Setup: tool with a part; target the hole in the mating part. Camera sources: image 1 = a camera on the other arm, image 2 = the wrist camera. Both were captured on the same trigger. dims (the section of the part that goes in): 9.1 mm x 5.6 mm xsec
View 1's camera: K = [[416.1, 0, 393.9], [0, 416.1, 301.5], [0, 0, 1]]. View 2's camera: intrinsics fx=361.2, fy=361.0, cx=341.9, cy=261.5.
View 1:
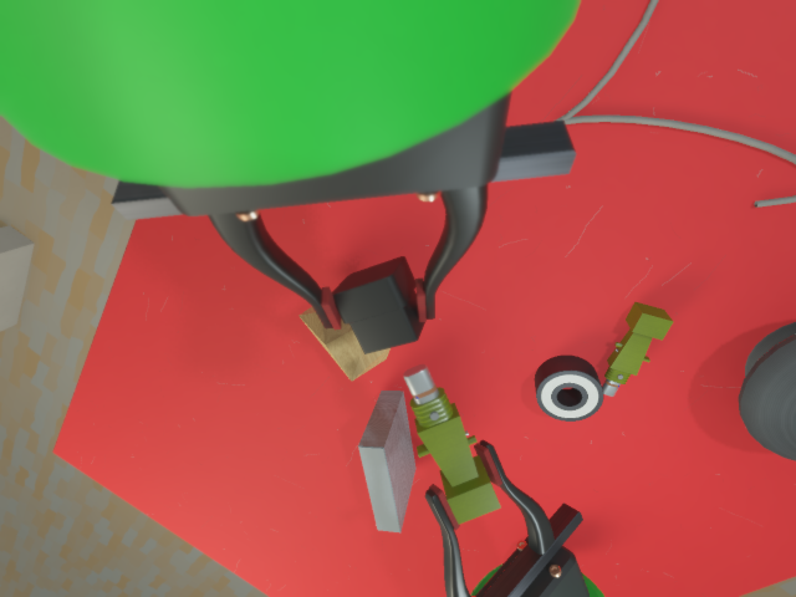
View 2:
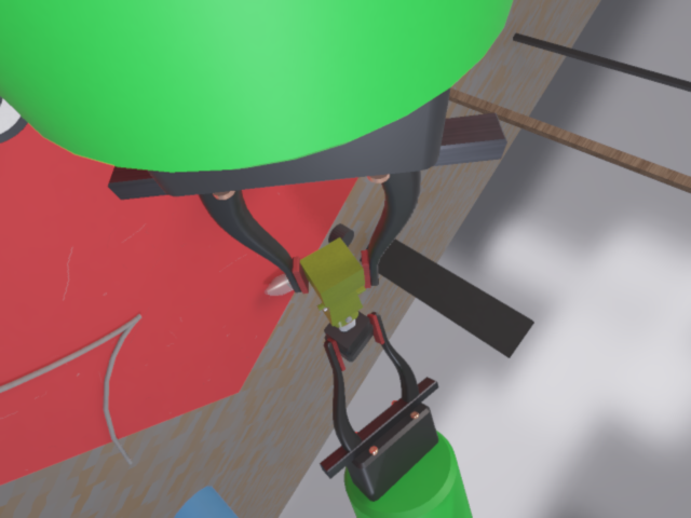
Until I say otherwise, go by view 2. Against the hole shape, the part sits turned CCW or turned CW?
CW
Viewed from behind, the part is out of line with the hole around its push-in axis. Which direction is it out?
Clockwise
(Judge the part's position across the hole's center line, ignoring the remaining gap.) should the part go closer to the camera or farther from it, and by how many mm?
farther from the camera, 4.7 mm
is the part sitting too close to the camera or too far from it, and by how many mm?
too close to the camera, 4.7 mm
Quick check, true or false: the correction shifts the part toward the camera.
False
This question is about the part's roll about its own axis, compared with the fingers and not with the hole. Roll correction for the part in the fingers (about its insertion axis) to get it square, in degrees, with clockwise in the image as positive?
28.8°
